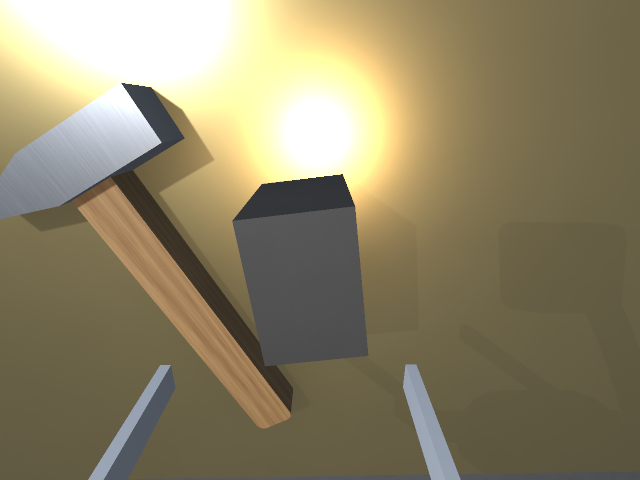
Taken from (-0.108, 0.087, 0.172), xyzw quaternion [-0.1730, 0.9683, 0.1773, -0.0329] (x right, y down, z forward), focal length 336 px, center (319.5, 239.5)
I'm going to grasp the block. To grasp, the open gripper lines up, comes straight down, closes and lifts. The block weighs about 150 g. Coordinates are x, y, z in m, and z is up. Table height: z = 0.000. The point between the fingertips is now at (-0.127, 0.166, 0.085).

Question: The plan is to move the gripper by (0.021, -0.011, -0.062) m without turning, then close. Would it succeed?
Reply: No.
